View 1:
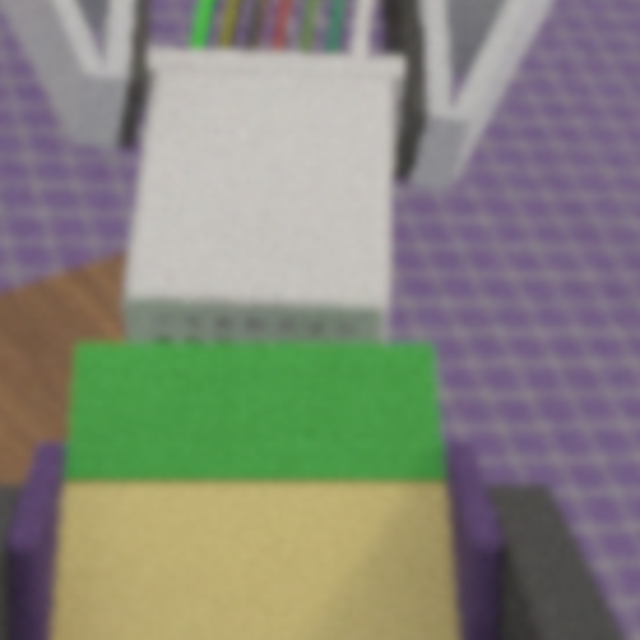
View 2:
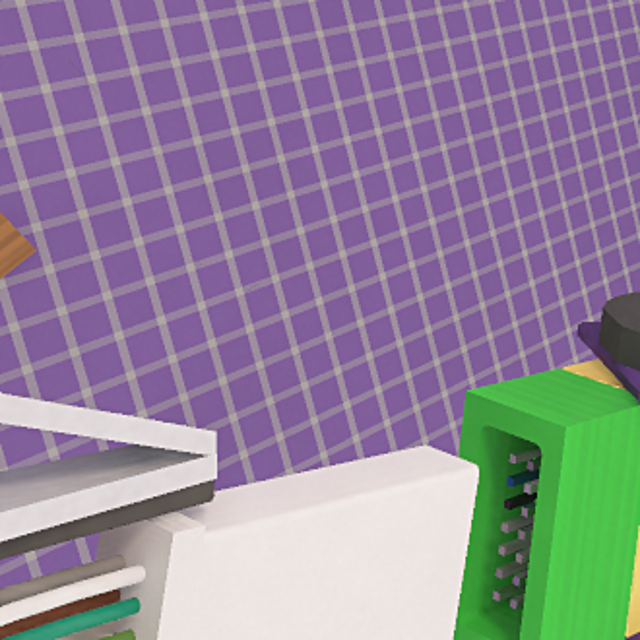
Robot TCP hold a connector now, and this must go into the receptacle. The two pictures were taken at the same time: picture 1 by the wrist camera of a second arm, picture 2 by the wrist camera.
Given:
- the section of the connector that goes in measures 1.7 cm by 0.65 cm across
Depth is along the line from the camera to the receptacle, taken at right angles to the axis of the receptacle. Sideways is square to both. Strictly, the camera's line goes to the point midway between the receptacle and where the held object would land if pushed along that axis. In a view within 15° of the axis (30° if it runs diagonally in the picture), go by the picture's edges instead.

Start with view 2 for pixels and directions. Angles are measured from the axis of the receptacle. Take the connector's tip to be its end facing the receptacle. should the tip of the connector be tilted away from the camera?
no
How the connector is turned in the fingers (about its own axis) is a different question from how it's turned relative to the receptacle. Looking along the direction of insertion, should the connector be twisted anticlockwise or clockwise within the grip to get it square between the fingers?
anticlockwise
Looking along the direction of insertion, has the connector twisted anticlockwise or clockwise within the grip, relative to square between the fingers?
clockwise
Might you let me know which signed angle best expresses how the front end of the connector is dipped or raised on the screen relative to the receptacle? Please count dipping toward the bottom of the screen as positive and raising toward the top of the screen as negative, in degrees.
+2°
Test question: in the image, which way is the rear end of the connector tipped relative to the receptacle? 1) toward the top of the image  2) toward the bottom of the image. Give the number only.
1
